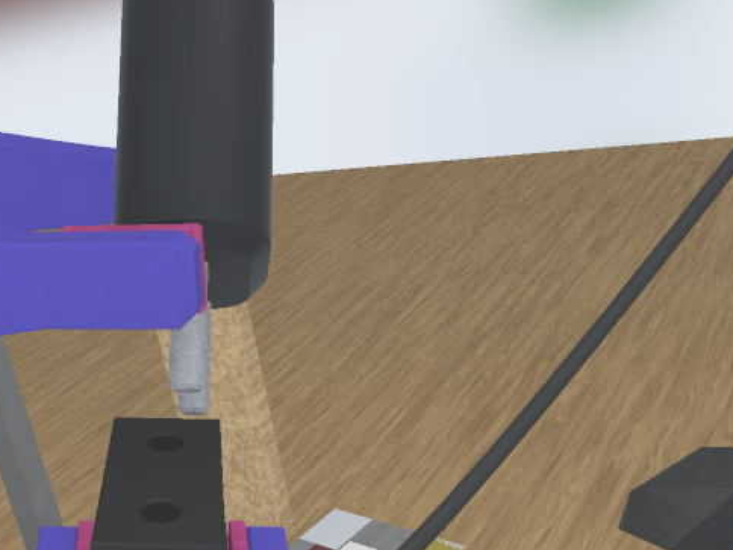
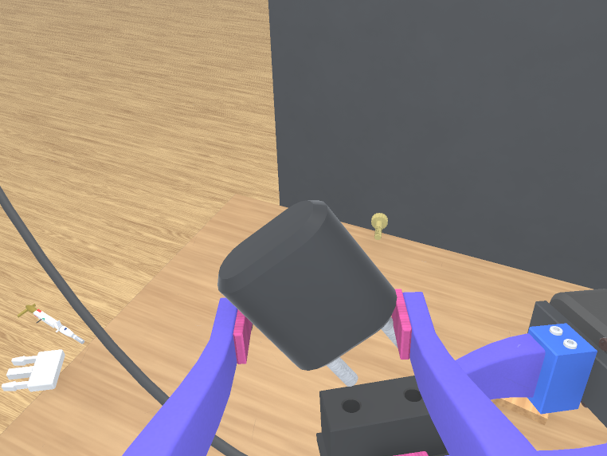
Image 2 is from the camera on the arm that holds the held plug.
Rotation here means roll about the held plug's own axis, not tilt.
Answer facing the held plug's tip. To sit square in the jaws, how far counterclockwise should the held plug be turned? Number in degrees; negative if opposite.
+9
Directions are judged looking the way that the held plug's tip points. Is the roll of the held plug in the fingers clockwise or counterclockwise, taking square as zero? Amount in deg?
counterclockwise, 9 degrees
